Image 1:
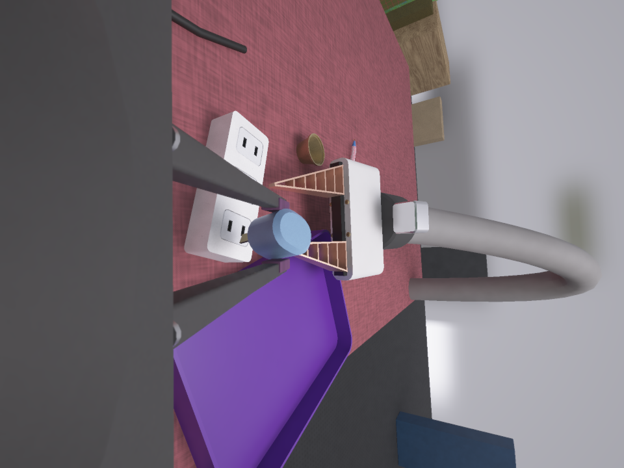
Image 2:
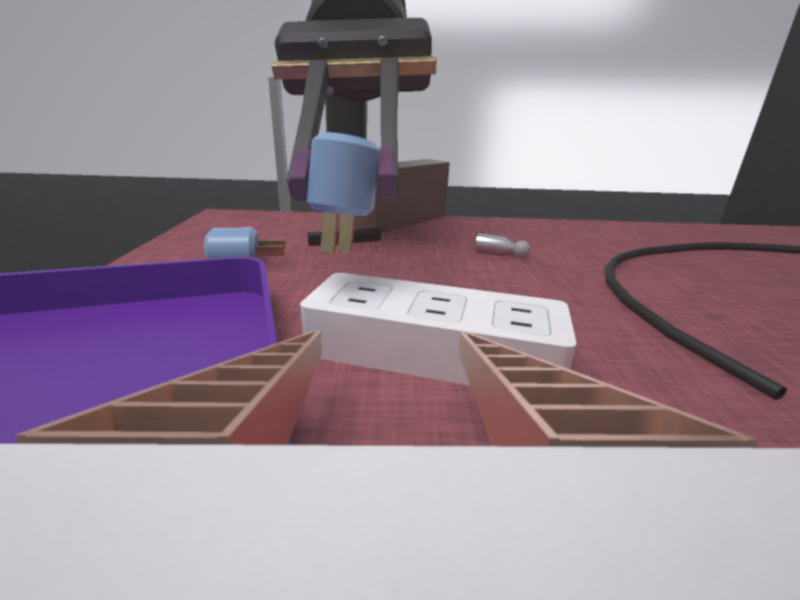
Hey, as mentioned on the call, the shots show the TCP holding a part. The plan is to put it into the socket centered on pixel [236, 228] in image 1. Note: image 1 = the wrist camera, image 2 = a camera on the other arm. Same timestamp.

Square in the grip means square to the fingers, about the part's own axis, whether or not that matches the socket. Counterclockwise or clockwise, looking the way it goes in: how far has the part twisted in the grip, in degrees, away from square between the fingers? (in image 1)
clockwise, 27.5 degrees
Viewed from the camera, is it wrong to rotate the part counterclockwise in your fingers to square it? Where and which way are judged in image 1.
No
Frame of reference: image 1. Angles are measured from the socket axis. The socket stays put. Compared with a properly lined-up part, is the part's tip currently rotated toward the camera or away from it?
The tip is rotated 10.9° away from the camera.
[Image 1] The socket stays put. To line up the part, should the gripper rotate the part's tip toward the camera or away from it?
Rotate the tip 10.9° toward the camera.
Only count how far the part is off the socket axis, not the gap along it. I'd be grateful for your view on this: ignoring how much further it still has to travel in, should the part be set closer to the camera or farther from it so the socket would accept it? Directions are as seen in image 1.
farther
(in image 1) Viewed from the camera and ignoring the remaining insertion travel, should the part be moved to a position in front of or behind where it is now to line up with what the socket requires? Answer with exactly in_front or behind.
behind
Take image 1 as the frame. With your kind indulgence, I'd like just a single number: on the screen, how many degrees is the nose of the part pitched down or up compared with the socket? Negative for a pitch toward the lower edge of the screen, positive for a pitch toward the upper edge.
-7.0°
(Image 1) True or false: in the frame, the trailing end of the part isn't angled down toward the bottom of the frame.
True
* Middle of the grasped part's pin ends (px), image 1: (249, 243)
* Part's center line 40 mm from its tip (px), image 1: (289, 232)
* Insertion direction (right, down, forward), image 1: [-0.86, 0.06, 0.50]
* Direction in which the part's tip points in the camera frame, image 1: [-0.74, 0.17, 0.65]
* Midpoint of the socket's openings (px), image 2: (362, 294)
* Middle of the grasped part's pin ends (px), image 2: (336, 252)
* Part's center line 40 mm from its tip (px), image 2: (346, 154)
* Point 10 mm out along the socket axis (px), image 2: (362, 273)
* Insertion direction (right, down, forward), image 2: [-0.03, 0.90, 0.43]
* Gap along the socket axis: 16.8 mm
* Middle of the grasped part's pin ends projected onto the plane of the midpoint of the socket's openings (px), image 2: (337, 289)
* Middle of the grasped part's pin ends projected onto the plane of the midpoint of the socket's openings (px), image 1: (231, 244)
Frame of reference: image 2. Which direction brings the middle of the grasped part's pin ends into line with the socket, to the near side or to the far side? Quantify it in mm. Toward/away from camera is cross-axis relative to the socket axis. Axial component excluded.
Near side, 6.7 mm
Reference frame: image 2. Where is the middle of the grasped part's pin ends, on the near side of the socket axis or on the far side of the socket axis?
Far side
